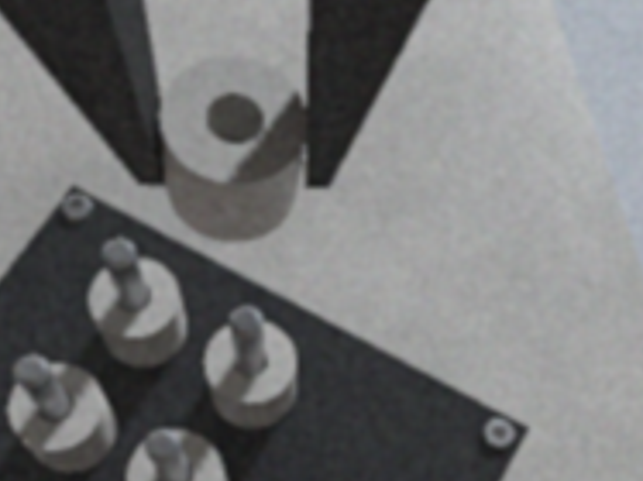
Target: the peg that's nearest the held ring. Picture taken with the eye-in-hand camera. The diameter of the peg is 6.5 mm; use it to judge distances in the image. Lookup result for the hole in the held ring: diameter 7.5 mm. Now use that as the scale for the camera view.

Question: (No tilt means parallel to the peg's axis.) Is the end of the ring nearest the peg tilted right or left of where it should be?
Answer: left
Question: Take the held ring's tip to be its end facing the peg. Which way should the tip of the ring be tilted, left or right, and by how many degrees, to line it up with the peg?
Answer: Right, 5 degrees
